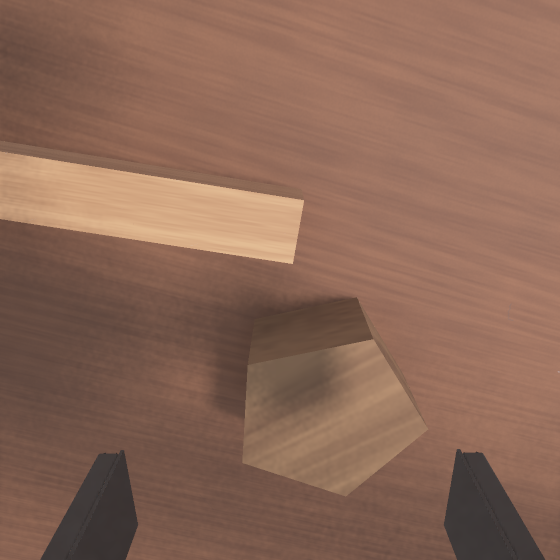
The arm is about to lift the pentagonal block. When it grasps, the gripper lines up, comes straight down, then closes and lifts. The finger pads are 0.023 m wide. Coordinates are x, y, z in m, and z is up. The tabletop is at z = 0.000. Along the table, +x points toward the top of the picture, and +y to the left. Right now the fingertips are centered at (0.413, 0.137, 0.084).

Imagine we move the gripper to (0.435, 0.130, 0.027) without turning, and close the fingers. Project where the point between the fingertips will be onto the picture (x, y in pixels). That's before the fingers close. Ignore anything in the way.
(310, 301)

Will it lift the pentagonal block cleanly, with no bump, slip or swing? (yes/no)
no

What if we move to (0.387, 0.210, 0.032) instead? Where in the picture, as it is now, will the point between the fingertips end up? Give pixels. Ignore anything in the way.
(90, 422)

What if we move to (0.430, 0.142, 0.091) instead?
(263, 449)

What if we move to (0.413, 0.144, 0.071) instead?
(263, 446)

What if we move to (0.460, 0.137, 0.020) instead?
(289, 222)

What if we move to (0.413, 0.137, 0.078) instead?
(289, 466)

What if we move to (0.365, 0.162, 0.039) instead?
(221, 483)
